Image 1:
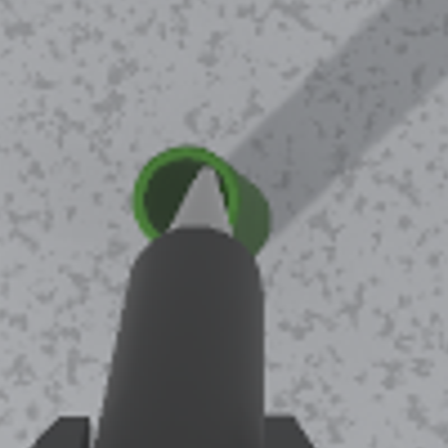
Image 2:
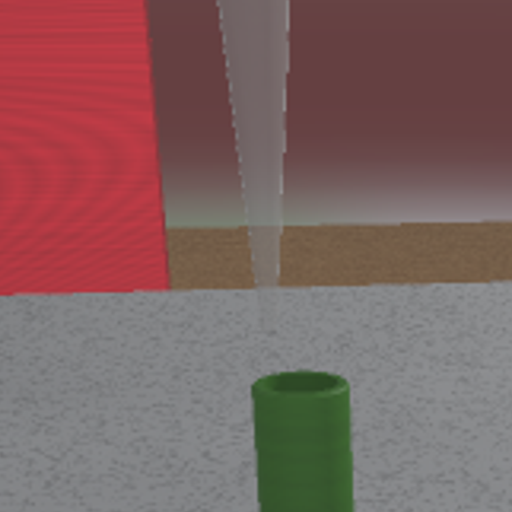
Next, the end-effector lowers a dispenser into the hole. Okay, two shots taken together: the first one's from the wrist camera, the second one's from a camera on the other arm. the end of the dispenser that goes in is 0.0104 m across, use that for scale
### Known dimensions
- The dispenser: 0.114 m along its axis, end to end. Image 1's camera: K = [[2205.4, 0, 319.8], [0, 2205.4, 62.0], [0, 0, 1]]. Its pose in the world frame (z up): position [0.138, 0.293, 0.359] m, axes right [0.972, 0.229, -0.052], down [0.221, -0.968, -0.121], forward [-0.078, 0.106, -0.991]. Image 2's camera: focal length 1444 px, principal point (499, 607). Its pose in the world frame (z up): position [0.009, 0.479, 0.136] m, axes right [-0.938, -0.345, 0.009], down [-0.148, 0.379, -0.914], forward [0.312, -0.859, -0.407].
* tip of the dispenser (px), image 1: (206, 175)
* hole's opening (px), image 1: (186, 200)
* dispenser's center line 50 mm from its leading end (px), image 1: (195, 292)
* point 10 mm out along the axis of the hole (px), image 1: (176, 195)
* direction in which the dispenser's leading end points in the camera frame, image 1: [-0.03, -0.18, 0.98]
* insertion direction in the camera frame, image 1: [0.05, 0.12, 0.99]
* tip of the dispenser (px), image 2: (269, 331)
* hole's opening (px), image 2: (300, 382)
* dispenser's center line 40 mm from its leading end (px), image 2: (255, 30)
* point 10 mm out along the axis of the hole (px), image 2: (297, 312)
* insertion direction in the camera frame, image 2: [-0.01, 0.91, 0.41]
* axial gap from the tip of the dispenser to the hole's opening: 8 mm
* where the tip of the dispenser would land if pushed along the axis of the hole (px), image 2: (272, 386)
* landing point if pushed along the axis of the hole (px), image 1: (213, 179)

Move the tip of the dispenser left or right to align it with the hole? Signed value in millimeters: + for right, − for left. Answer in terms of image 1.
-3

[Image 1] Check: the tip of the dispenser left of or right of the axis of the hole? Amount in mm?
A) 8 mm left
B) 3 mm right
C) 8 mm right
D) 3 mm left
B

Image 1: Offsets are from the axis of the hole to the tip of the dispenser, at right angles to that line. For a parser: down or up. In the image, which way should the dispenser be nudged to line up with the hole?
down

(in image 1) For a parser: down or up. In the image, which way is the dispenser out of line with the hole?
up

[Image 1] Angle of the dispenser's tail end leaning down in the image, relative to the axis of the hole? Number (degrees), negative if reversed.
17.6

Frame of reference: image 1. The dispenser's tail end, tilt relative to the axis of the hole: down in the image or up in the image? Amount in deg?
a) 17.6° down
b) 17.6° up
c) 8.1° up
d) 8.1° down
a

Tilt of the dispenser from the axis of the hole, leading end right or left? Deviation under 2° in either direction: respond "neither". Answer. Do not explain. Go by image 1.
left
